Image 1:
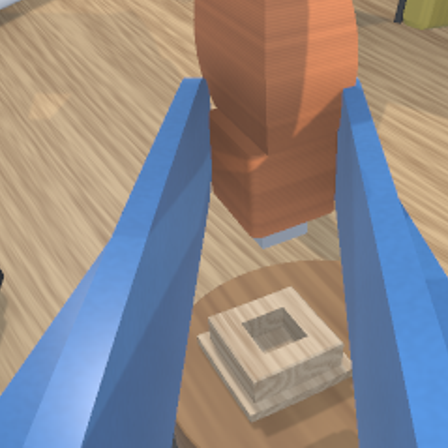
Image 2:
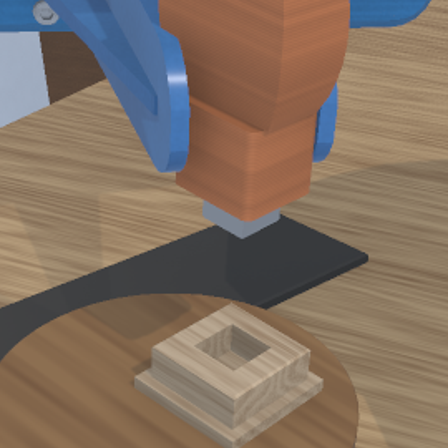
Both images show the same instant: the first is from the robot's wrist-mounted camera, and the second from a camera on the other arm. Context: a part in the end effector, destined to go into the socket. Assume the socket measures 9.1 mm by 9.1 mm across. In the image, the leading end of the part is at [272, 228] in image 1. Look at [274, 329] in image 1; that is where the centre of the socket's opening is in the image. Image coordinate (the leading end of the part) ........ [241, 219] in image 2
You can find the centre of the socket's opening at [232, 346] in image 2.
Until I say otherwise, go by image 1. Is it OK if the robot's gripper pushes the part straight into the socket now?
Yes. It's lined up and straight, so push it straight in.
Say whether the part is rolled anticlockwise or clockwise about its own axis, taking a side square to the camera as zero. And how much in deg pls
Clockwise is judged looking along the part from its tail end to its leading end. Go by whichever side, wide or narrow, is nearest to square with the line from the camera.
Anticlockwise, 29 degrees
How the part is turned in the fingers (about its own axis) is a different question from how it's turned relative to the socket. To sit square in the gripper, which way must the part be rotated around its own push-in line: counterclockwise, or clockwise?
It must be rotated clockwise, by 30 degrees.
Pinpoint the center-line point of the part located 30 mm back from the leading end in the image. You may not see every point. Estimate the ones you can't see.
[270, 60]
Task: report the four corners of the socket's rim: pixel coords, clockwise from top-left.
[241, 323], [283, 306], [308, 336], [264, 354]
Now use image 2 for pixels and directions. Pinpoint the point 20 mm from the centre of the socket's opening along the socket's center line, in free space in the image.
[239, 247]
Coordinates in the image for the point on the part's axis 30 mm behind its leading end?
[252, 36]
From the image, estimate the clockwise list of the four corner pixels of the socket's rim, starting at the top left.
[193, 346], [232, 323], [271, 347], [233, 371]
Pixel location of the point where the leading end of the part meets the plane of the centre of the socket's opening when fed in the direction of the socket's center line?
[232, 346]
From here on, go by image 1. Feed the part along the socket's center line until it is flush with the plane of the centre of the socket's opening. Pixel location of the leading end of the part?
[274, 330]
